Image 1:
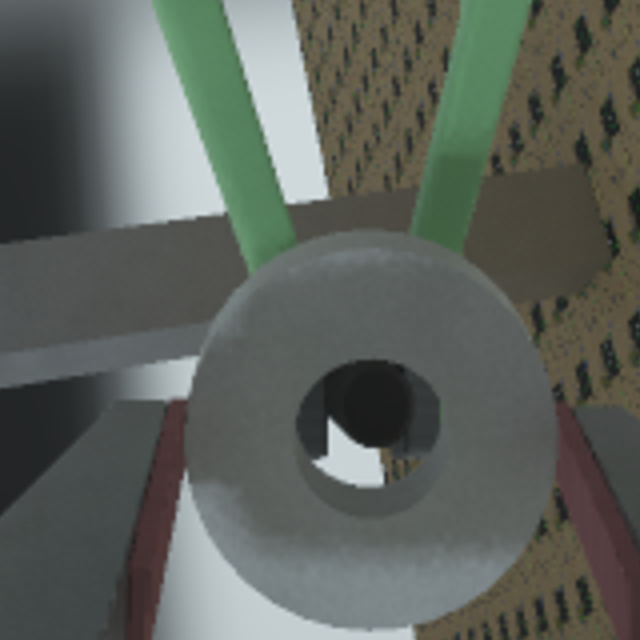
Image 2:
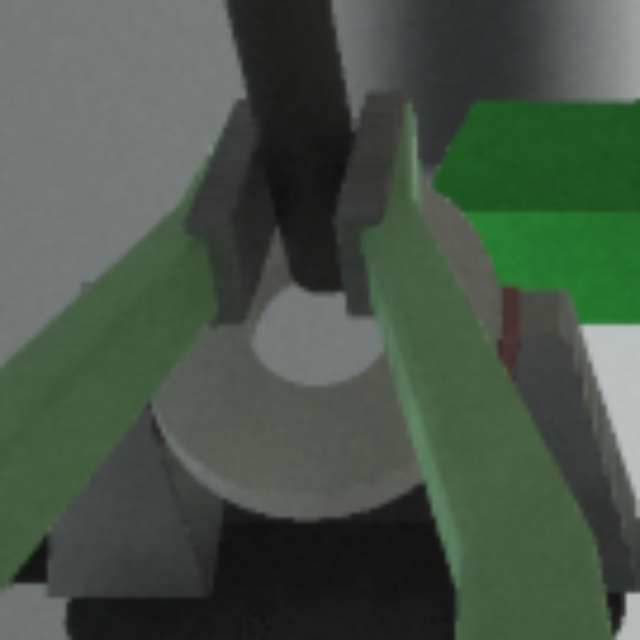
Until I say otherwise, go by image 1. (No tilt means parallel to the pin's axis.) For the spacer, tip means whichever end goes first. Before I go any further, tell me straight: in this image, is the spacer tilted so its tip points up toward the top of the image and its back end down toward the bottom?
Yes
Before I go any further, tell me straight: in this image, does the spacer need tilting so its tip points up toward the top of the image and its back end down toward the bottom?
No
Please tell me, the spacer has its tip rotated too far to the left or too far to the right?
Too far to the right.
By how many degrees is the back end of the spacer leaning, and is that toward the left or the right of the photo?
7°, toward the left.
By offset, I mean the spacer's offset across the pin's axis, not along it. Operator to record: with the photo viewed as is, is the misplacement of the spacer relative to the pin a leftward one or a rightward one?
Leftward
